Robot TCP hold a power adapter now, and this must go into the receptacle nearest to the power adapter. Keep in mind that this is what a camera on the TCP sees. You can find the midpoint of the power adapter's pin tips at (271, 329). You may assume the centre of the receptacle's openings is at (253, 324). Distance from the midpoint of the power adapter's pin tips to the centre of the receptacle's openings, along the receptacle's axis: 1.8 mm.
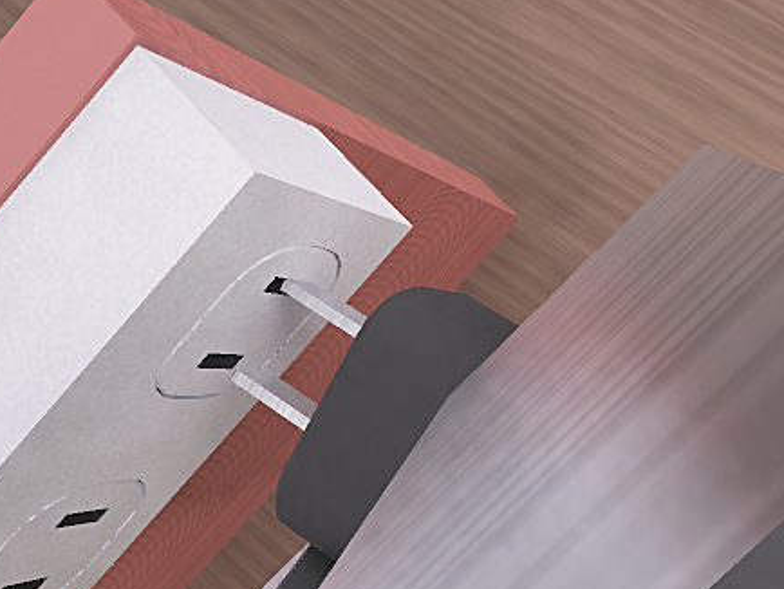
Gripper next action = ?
Tilt the power adapter's rear end 13° left and 5° to the far side, pivoting on its tip. Shift the power adapter 1 mm left. Then push it straight in.
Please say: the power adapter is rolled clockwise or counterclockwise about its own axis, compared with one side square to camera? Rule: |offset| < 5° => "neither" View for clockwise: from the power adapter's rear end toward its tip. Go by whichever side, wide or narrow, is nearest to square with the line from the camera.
Counterclockwise
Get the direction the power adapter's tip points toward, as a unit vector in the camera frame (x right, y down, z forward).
[-0.84, -0.47, 0.28]
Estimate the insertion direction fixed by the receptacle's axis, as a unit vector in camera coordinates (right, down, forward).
[-0.69, -0.67, 0.27]
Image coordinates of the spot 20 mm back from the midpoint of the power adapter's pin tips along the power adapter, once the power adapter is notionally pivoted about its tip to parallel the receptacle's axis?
(372, 443)
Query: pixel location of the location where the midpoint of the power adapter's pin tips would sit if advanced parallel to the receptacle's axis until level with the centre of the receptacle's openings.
(262, 319)
